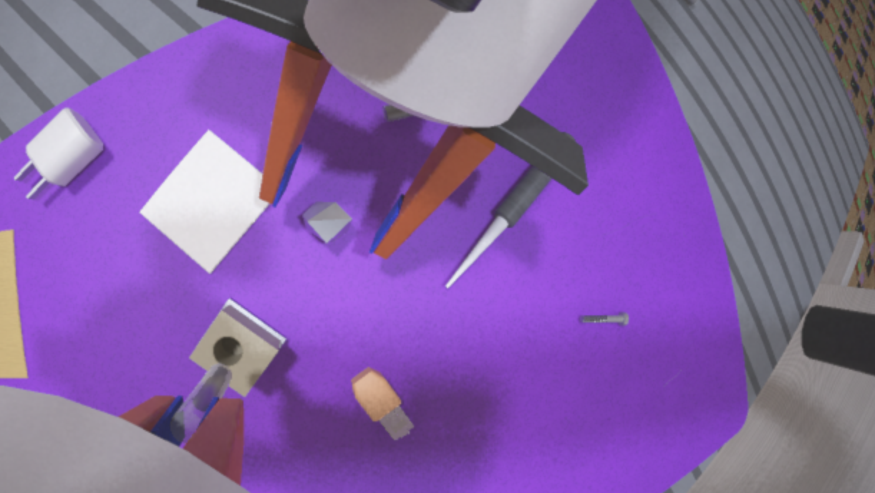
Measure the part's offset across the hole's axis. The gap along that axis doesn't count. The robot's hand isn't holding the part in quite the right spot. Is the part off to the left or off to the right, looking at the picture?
It's off to the right.
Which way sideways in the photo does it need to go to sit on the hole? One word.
left
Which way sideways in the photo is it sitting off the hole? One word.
right
